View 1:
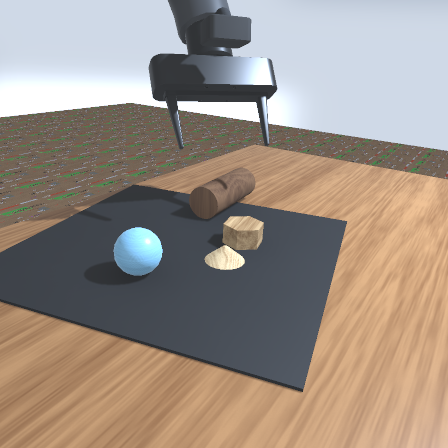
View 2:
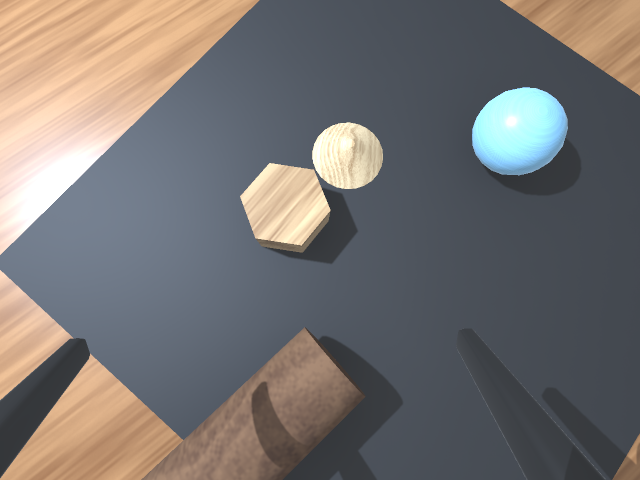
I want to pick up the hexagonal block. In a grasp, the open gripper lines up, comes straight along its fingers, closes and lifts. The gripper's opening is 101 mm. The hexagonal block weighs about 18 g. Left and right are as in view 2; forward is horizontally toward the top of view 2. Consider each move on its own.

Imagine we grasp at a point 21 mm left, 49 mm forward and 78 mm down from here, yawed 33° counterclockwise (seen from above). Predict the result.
It's held firmly, and lifts cleanly.

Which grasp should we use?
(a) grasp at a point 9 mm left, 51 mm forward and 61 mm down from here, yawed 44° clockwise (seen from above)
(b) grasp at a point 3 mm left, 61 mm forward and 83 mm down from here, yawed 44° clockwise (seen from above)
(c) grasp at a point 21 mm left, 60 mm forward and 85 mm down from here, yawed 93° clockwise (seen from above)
(b)

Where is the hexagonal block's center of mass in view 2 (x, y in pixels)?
(286, 209)

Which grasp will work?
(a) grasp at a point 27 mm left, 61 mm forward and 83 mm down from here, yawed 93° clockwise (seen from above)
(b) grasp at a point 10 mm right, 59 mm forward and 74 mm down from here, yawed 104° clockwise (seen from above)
(b)

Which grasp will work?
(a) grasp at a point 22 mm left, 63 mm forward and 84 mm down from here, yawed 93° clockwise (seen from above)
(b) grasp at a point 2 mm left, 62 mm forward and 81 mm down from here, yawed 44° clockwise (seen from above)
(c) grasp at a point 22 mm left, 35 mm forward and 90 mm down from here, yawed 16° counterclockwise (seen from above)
(b)

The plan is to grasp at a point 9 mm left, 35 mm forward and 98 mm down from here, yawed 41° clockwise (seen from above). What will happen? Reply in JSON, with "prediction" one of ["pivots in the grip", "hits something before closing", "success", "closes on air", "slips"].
{"prediction": "hits something before closing"}
